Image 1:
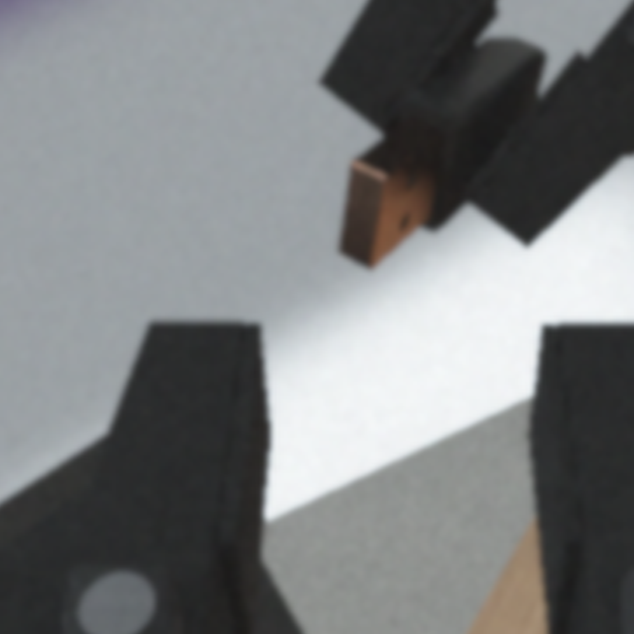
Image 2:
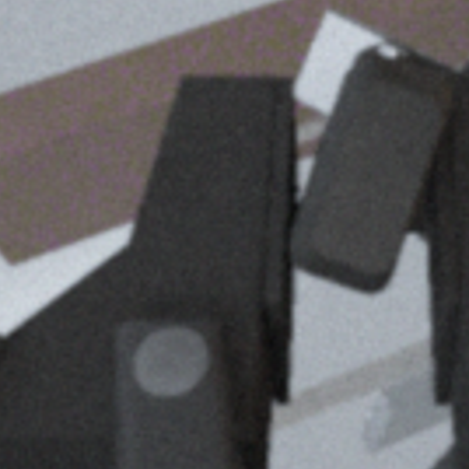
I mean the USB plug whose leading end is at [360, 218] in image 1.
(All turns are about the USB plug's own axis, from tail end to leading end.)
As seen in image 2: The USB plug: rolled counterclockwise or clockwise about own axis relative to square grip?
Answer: clockwise
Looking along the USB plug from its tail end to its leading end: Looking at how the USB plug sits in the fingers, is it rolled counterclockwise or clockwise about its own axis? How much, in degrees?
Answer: clockwise, 19°
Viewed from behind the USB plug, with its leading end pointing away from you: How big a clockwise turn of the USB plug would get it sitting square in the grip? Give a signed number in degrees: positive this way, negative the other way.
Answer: -19
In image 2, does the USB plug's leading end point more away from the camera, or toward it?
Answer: away
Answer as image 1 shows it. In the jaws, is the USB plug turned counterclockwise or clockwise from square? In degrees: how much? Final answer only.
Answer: counterclockwise, 19°
